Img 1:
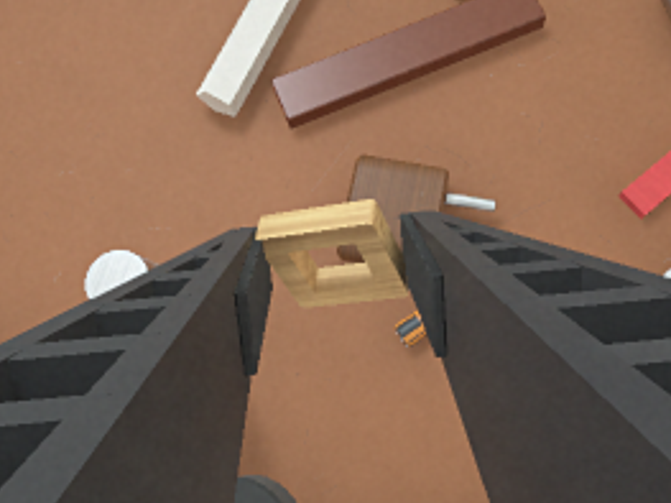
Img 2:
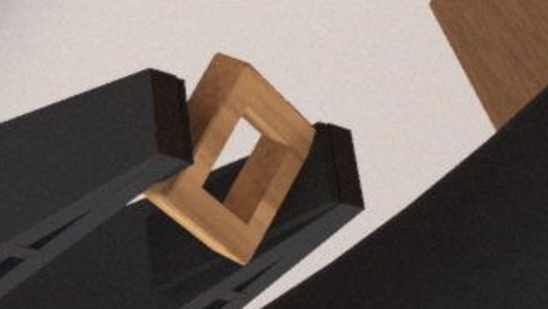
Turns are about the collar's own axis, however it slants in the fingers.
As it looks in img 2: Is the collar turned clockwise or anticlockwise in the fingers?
Clockwise

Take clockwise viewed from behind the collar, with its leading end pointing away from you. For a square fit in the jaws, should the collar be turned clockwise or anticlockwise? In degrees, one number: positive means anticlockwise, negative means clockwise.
-18

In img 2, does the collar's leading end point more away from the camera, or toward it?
Toward
